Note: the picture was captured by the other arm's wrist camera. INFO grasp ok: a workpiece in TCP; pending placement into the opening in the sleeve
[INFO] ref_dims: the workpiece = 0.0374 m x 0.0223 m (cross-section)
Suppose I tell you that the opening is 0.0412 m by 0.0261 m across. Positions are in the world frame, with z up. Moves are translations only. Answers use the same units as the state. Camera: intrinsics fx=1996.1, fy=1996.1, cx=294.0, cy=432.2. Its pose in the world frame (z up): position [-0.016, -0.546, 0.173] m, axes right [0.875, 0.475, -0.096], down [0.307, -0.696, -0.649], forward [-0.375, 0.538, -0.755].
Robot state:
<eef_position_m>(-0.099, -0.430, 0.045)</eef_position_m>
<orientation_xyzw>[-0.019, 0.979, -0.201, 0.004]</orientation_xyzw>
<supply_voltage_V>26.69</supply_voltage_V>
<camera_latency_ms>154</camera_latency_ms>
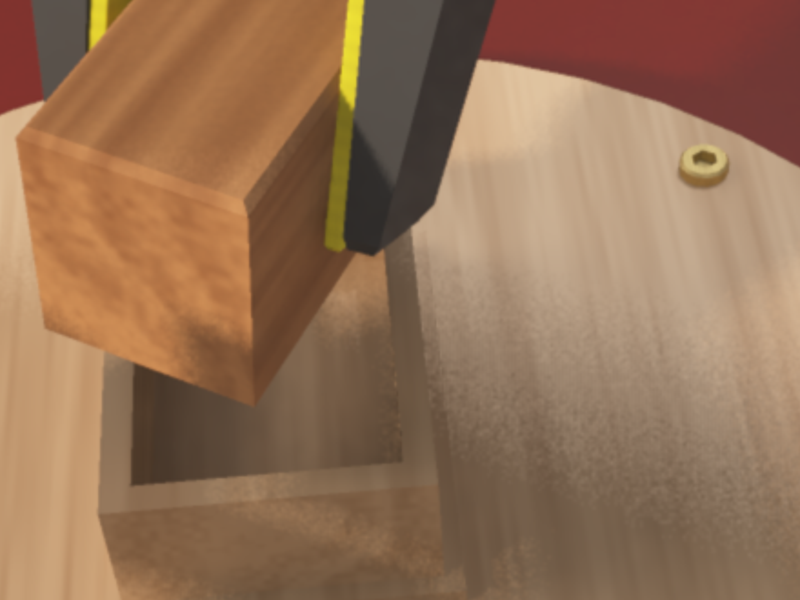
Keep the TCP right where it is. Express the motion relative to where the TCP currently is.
(0.000, 0.000, 0.000)
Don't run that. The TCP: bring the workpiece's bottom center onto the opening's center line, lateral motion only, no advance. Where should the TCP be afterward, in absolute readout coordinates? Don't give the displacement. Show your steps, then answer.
Now at (-0.099, -0.430, 0.045)
Move by (0.002, -0.001, 0.000)
x: -0.099 + 0.002 = -0.097
y: -0.430 - 0.001 = -0.431
z: 0.045 + 0.000 = 0.045
Answer: (-0.097, -0.431, 0.045)
